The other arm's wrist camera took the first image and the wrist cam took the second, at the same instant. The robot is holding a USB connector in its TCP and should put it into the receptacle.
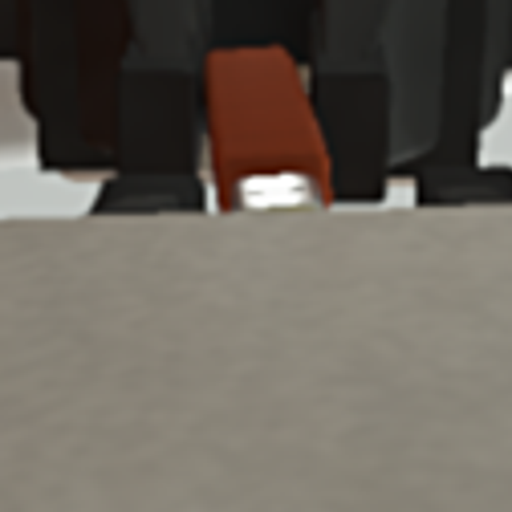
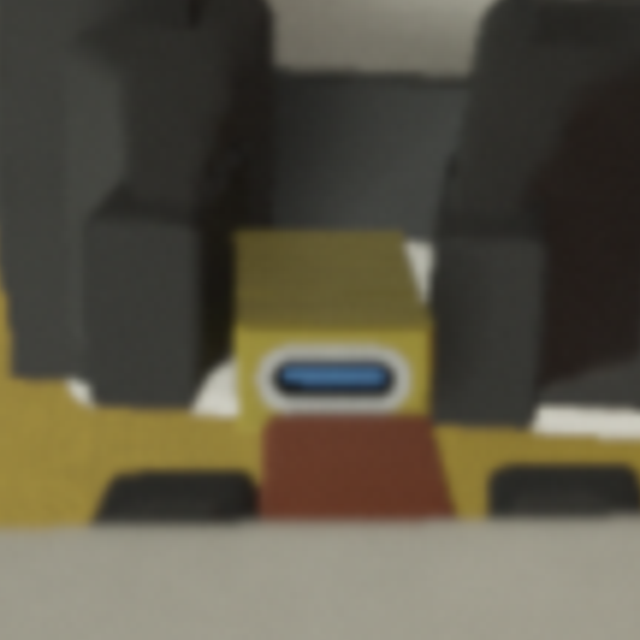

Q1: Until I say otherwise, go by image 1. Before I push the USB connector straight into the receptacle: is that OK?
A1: Yes. It's lined up and straight, so guide it straight in.
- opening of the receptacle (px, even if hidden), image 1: (290, 258)
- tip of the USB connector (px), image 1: (280, 217)
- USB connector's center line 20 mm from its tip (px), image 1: (263, 144)
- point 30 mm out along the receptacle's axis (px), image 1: (262, 143)
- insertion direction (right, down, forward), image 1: [0.12, 0.33, -0.94]
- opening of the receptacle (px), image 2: (334, 379)
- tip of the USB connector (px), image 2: (341, 426)
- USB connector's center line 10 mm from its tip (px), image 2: (349, 480)
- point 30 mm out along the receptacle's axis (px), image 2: (359, 543)
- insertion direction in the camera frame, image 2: [-0.07, -0.33, 0.94]
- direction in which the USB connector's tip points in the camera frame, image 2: [-0.06, -0.32, 0.94]
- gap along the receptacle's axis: 9.7 mm
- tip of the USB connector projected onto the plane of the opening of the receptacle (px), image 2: (334, 380)
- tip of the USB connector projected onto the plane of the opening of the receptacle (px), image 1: (290, 259)
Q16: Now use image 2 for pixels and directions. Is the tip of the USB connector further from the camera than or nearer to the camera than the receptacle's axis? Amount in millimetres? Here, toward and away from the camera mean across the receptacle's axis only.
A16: 0.1 mm further
